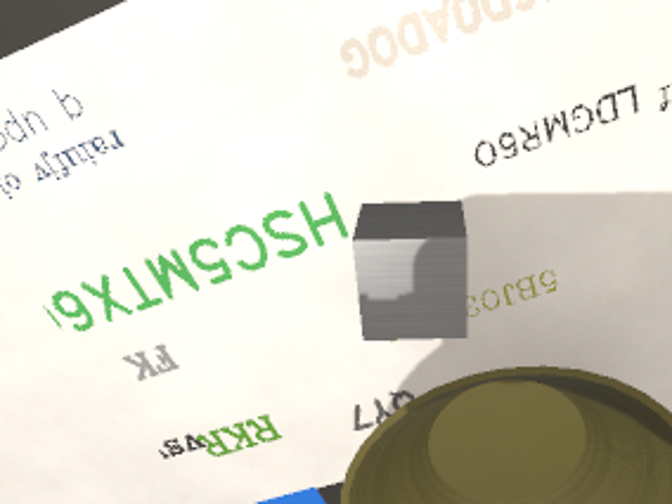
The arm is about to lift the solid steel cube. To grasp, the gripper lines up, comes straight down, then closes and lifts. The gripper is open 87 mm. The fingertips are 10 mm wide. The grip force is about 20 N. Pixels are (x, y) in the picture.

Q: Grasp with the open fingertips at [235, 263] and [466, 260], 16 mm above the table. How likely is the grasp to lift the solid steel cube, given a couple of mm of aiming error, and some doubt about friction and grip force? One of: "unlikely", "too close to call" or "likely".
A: too close to call
